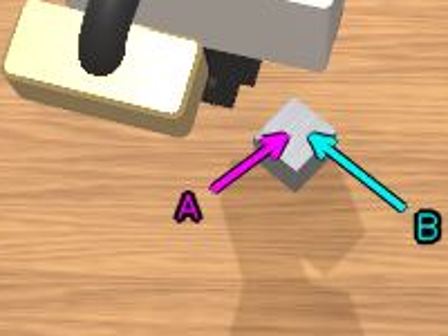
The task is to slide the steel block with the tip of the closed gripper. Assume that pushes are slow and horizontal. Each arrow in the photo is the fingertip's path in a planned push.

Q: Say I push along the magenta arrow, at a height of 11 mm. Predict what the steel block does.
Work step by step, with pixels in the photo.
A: The push goes from (214, 188) to (283, 137).
In the photo, it goes mostly right.
The center of mass is at (294, 145).
The push's line passes above the center of mass.
Pushing right, above the center of mass, turns it clockwise.
Answer: It slides, and turns clockwise by about 50° (seen from above).
